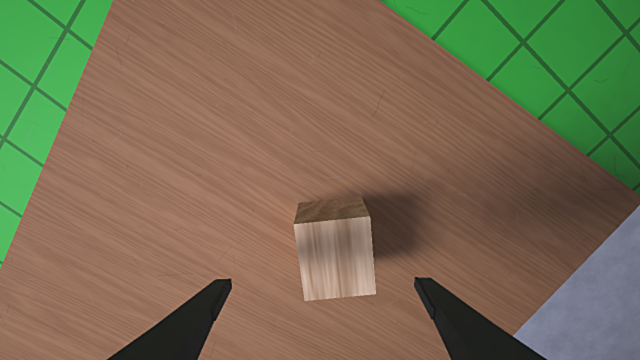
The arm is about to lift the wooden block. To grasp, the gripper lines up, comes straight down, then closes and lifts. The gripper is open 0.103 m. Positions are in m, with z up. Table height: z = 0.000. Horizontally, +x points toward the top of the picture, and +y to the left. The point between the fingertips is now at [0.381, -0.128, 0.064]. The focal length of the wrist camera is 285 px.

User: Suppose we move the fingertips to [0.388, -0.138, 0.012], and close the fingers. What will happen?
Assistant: It's held firmly, and lifts cleanly.

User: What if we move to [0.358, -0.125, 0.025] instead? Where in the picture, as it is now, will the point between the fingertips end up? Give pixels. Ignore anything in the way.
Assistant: [317, 278]

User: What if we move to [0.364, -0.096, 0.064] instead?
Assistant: [266, 307]

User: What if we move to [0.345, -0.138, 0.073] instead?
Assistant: [340, 347]

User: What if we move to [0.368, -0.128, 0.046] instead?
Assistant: [322, 283]

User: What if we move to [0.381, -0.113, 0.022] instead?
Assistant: [301, 247]

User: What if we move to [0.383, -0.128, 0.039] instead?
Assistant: [322, 257]

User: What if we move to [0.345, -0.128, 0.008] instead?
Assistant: [322, 280]
